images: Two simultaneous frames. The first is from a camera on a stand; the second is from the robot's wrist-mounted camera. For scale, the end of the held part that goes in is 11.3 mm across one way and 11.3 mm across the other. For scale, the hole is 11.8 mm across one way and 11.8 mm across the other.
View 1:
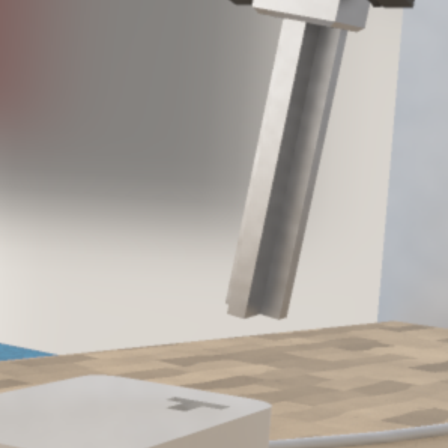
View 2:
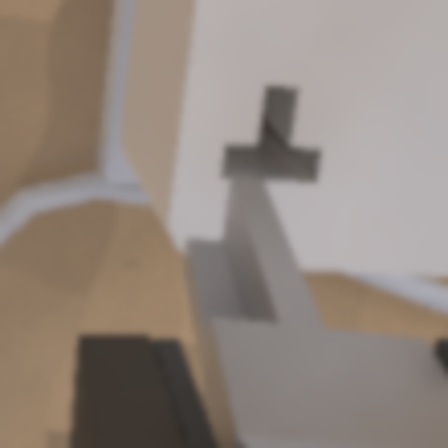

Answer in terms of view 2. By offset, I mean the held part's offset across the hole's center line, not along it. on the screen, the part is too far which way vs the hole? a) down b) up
a
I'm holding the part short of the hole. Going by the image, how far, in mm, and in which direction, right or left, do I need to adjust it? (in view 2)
8.2 mm, right
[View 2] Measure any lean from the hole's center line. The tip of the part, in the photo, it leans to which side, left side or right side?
right
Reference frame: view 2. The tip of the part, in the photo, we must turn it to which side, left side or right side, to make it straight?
left
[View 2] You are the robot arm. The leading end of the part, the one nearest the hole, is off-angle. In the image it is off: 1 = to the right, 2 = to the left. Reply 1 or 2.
1
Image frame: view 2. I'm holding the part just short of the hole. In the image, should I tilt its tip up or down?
Up
